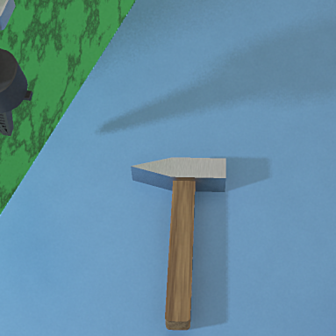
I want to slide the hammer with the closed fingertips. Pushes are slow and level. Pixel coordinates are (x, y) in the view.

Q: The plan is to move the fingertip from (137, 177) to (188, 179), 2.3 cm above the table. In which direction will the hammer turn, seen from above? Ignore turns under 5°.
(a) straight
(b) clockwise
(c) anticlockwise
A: a
